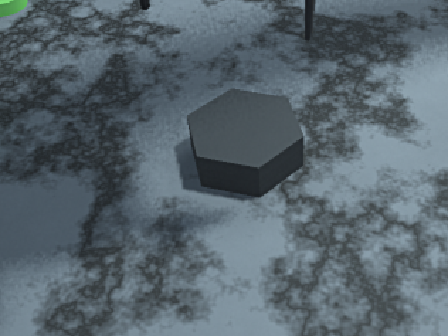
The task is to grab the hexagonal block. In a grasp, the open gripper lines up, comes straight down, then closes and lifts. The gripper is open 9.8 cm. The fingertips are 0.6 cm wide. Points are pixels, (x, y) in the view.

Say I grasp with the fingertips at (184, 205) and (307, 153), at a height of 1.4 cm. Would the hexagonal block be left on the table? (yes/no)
yes
